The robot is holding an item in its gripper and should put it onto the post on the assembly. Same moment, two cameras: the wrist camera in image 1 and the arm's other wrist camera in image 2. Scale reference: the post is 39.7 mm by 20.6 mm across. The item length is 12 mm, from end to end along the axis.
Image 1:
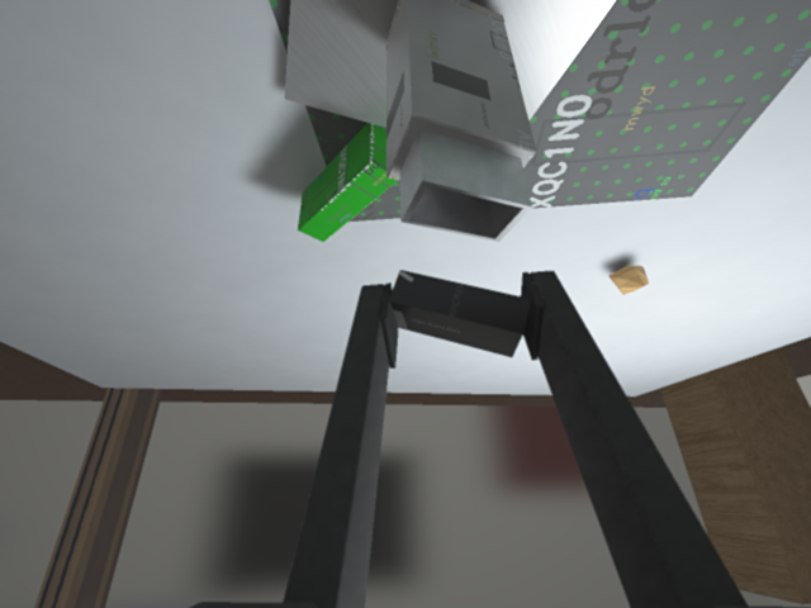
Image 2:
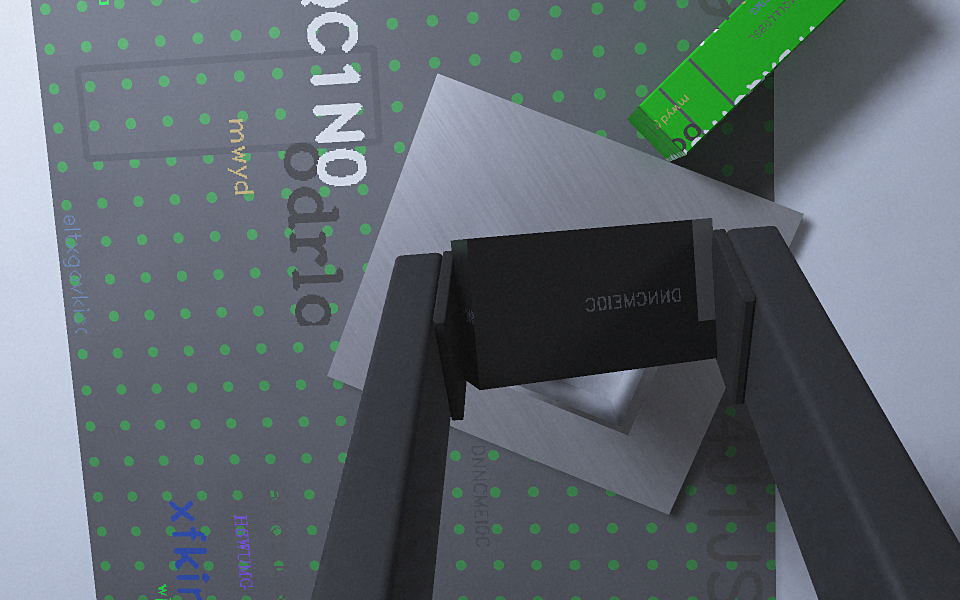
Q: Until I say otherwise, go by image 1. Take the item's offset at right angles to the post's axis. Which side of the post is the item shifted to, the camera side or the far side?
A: The far side, 16 mm.

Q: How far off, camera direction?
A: 16 mm too far from the camera.

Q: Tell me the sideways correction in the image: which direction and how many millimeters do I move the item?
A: Right, 4 mm

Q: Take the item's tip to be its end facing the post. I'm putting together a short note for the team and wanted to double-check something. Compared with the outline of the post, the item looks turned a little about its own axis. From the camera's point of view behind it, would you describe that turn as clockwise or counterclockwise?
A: Counterclockwise

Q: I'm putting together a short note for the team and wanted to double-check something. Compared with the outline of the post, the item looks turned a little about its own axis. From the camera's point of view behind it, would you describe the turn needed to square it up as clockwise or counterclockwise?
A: Clockwise

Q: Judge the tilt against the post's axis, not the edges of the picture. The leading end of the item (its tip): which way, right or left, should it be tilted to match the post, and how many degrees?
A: Left, 20°

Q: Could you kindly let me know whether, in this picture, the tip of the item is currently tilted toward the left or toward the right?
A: The tip is tilted toward the right.
